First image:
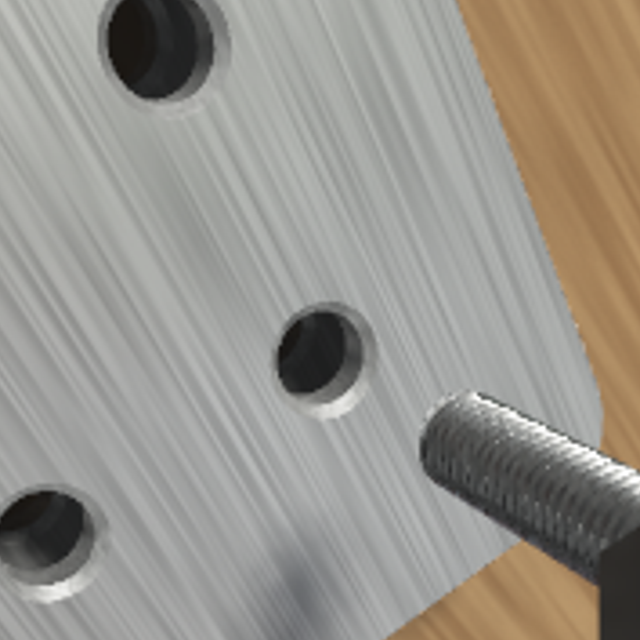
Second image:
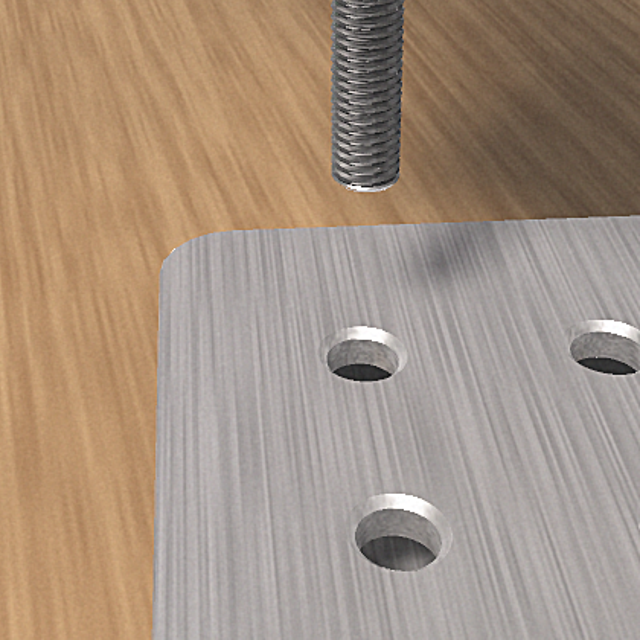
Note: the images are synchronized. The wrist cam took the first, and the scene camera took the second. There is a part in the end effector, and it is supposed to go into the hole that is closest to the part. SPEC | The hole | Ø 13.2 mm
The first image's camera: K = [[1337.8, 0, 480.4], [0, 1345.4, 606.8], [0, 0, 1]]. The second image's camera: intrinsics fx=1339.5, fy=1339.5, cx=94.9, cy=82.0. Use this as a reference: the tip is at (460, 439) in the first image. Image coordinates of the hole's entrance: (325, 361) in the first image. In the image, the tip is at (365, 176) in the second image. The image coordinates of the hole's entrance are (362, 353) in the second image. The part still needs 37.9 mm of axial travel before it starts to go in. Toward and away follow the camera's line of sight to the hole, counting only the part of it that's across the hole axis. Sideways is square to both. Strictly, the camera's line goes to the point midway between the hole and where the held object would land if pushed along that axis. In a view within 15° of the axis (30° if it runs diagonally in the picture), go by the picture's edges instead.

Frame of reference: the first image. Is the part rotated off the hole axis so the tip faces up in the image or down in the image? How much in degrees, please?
0 degrees
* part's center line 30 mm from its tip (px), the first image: (609, 523)
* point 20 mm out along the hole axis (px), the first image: (391, 398)
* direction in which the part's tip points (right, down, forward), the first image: [-0.50, -0.37, 0.78]
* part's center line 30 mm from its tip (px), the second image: (367, 17)
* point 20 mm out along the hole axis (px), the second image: (363, 262)
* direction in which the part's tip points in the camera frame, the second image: [0.08, 0.90, 0.44]
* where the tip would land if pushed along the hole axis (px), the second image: (363, 353)
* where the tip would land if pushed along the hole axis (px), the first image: (324, 361)
